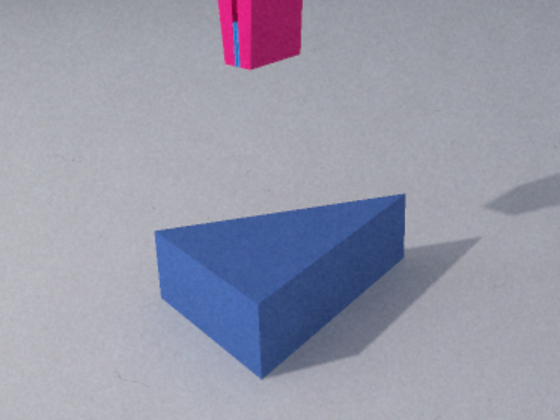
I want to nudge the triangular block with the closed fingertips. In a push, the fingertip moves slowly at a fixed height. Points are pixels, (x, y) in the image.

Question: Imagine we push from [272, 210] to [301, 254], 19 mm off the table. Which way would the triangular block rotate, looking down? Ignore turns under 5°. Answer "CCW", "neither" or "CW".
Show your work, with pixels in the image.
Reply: In the image, it goes mostly down.
The center of mass is at [277, 273]. Projected to the push's height, it's at [276, 257].
The push's line passes right of the center of mass.
Pushing down, right of the center of mass, turns it clockwise.
Answer: CW
